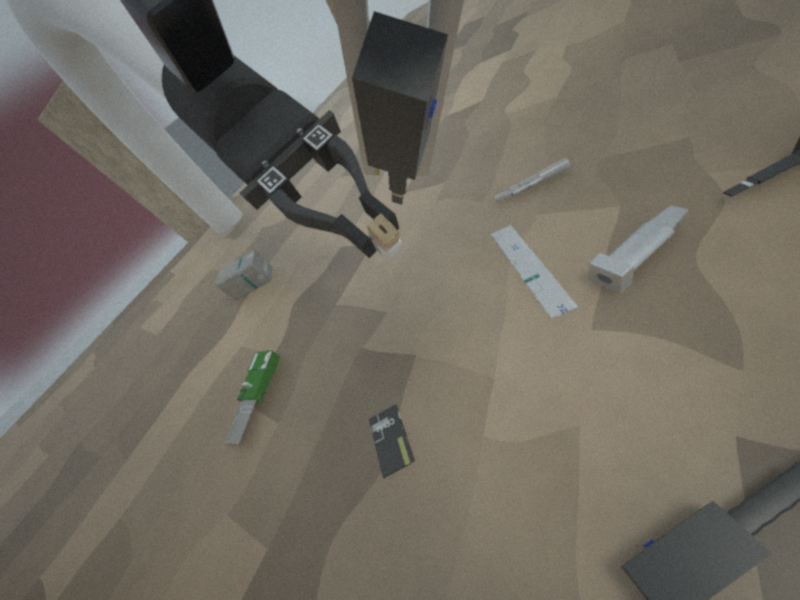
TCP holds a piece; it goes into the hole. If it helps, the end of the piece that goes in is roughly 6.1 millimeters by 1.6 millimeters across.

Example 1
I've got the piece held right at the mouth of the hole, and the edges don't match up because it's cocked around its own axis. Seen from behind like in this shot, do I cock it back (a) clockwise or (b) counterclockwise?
a

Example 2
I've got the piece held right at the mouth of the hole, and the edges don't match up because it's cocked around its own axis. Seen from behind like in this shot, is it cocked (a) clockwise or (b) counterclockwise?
b

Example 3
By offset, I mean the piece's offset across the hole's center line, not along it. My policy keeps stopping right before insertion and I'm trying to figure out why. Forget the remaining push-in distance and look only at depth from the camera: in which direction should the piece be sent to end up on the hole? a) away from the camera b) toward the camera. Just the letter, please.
b

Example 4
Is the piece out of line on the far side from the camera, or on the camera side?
On the far side from the camera, 6.7 mm.

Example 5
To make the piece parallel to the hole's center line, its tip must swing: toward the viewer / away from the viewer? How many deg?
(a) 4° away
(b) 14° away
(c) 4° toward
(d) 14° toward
c

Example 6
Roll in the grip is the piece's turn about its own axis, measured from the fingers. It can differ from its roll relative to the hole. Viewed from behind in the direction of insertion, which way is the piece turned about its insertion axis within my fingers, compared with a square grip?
Clockwise

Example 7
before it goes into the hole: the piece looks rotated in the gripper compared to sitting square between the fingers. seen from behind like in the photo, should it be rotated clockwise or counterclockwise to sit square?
counterclockwise

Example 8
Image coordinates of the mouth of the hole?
(382, 229)

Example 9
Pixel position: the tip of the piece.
(397, 202)

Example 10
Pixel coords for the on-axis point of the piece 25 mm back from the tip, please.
(397, 182)

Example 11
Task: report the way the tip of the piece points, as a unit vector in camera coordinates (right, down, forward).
[-0.02, 0.04, 1.00]

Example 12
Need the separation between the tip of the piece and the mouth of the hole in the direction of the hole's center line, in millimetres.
20.9 mm

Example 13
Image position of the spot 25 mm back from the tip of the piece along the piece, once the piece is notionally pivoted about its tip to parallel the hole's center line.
(397, 178)

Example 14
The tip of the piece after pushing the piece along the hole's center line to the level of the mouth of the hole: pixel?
(397, 217)

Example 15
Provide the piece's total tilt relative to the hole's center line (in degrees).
4°
